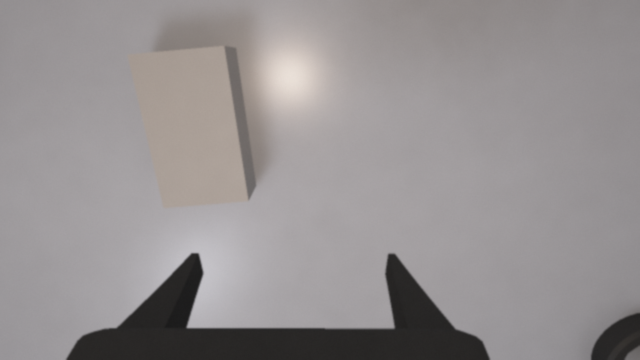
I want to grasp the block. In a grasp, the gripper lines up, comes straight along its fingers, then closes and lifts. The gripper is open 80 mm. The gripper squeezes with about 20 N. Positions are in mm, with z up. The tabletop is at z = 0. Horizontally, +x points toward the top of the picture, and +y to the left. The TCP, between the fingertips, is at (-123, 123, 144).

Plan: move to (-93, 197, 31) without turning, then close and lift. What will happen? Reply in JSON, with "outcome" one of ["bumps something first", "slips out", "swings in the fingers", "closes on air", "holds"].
{"outcome": "holds"}
